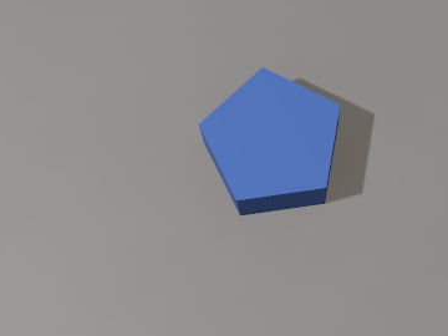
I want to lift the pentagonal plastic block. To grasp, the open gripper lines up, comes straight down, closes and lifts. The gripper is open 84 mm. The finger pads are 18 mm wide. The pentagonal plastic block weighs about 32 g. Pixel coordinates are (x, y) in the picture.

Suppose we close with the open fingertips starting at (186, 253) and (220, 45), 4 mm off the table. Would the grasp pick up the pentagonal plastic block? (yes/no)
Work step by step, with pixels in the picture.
Way in: clear.
The fingers overlap it by 16 mm from their tips.
They only catch its edge, so the first finger pushes it aside.
Answer: no
